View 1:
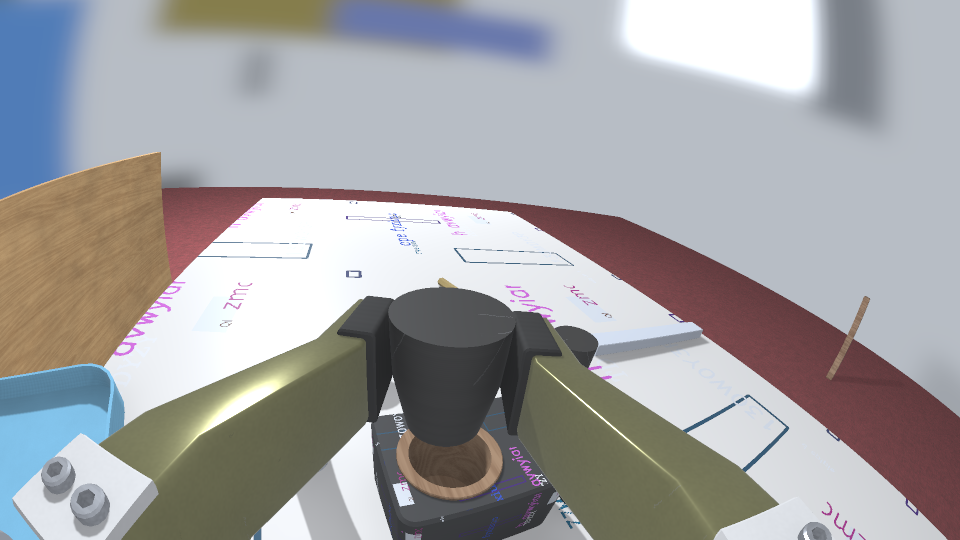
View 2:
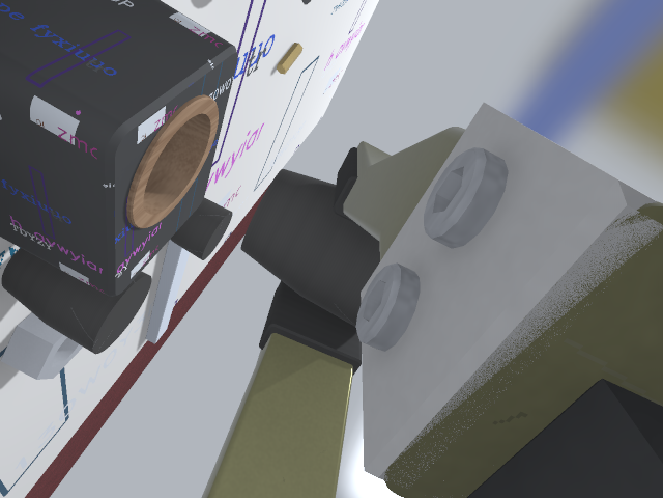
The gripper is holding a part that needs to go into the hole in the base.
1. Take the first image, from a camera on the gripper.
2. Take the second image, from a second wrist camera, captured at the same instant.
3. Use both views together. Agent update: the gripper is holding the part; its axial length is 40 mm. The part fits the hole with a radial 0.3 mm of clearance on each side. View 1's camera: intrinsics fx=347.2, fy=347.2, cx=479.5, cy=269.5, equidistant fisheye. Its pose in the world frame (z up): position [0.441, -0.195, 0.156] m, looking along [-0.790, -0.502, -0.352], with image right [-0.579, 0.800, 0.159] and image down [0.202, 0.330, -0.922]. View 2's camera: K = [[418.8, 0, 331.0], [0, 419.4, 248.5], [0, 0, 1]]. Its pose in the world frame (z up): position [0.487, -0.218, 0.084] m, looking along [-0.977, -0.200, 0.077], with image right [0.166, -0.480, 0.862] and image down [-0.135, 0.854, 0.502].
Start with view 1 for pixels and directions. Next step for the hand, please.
Swing the part's rear end 3° right, pivoting on its leading end. Shift the part 4 mm right and 8 mm away from the camera. Then slide it straight in.
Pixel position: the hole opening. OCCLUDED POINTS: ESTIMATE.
(450, 454)
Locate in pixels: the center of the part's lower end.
(443, 419)
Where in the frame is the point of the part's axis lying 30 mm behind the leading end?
(449, 343)
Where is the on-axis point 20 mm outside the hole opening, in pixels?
(456, 420)
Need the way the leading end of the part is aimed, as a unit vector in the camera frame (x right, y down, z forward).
[-0.11, 0.94, 0.34]
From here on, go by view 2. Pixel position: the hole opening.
(179, 165)
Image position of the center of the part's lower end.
(262, 209)
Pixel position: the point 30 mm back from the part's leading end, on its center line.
(359, 259)
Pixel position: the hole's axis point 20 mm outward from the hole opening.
(240, 201)
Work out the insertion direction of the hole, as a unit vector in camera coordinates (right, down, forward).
[-0.86, -0.50, -0.08]
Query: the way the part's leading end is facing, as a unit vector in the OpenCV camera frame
[-0.89, -0.46, -0.08]
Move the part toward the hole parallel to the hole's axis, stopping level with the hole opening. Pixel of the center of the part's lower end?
(171, 156)
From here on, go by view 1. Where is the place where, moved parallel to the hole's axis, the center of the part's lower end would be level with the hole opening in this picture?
(436, 467)
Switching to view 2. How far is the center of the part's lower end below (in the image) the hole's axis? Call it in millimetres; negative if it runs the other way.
-1
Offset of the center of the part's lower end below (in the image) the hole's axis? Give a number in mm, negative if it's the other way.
-1
